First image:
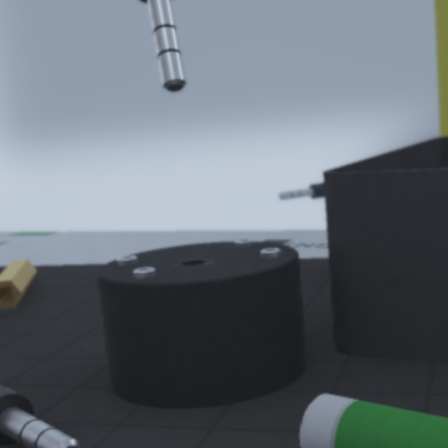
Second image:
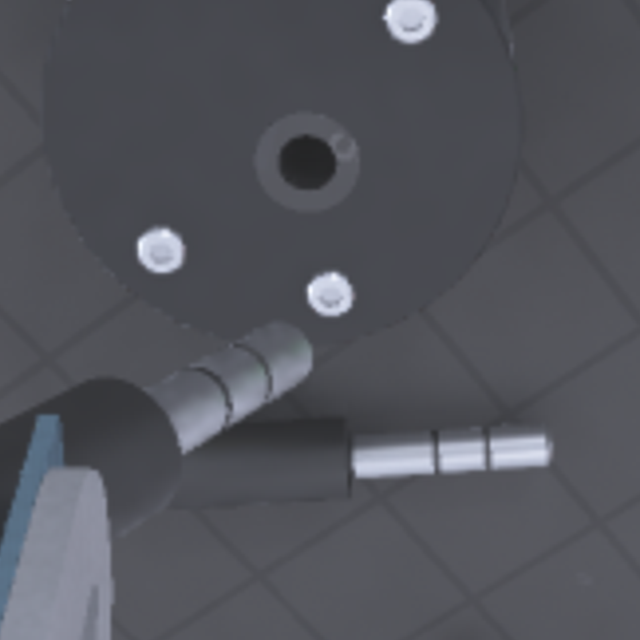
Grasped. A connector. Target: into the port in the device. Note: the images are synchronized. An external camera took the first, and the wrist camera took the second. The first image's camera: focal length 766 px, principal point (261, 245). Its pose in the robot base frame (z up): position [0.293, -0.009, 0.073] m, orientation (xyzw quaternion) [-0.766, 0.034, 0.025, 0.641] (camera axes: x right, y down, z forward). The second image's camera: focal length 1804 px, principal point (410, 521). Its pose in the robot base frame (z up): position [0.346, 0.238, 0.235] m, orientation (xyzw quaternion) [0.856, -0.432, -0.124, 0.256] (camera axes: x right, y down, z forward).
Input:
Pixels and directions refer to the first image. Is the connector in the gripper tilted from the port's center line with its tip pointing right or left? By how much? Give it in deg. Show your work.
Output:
Tip at (175, 88)
20 mm back along its center line: (163, 22)
If it were straight, that would be at (167, 9)
The difference has a component of 5.5 px left
At about 3.78 px/mm, that's 5.5 / 3.78 = 1.5 mm
Its back end leans asin(1.5 / 20) = 4° that way, so its tip points right
=> right, 4°
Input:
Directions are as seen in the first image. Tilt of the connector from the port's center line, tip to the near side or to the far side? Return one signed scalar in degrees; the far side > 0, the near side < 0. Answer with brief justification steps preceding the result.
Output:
If it were straight, the connector would be seen about 92° from end-on
It's seen about 118° from end-on
Its back end leans 118 - 92 = 26° to the far side, so its tip points to the near side
=> -26
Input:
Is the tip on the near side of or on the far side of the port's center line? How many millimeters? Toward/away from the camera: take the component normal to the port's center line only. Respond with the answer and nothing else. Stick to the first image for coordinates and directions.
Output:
0.0 mm
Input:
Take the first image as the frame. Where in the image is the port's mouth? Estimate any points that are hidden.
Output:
(193, 263)
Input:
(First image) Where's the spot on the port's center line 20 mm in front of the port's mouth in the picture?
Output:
(186, 190)
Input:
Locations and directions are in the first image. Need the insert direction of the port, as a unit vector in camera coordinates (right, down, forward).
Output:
[0.08, 0.98, 0.18]
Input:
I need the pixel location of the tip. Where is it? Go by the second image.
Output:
(287, 351)
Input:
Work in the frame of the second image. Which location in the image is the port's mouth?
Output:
(307, 162)
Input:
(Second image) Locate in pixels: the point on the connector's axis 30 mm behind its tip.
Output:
(117, 448)
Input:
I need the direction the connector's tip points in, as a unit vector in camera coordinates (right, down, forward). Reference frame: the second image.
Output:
[0.41, -0.35, 0.85]
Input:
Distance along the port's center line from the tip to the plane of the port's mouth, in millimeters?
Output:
47.4 mm
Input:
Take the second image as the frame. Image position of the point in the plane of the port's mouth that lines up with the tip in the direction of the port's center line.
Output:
(306, 164)
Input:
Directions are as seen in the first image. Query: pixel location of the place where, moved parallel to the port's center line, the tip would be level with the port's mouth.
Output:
(192, 263)
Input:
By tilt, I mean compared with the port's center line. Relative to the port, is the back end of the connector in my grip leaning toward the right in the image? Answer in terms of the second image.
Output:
No
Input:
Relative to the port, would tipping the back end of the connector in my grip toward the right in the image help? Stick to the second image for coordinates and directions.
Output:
Yes
